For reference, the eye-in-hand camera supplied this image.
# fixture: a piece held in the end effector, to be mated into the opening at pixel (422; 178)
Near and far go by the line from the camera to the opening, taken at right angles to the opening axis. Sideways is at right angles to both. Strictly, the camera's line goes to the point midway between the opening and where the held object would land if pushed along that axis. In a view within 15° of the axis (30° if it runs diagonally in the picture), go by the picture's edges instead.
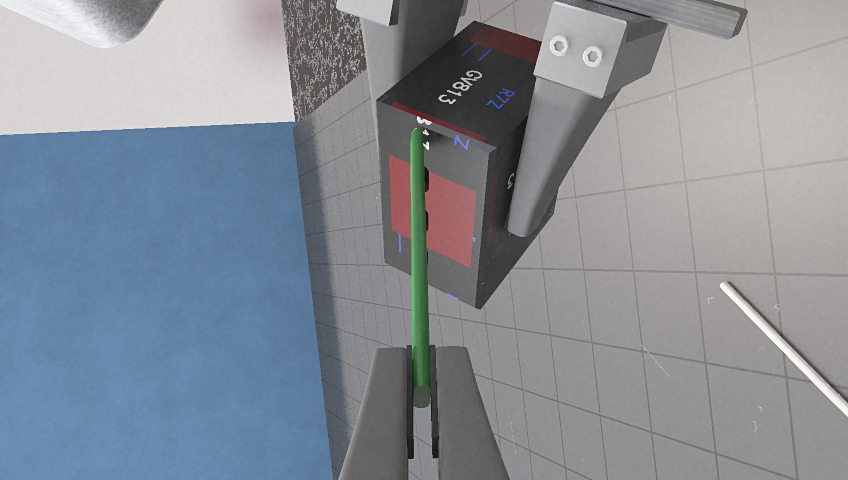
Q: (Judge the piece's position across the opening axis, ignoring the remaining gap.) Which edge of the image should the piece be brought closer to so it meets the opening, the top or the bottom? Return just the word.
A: bottom
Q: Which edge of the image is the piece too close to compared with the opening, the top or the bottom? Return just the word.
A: top
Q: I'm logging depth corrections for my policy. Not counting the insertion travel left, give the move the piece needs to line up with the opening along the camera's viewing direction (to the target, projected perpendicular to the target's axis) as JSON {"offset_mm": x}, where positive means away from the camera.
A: {"offset_mm": 11}
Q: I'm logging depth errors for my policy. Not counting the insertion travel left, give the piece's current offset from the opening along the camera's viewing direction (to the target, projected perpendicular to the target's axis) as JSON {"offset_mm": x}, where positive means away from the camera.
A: {"offset_mm": -11}
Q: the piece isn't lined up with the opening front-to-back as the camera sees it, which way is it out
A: forward, toward the camera
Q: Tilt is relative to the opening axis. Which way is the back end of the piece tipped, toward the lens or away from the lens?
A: Toward the lens
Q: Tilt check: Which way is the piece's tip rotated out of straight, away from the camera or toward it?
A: The tip is rotated 19° away from the camera.
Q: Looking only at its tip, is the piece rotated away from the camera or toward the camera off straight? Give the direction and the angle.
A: Away from the camera, 19°
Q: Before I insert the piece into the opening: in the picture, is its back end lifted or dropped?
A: Dropped
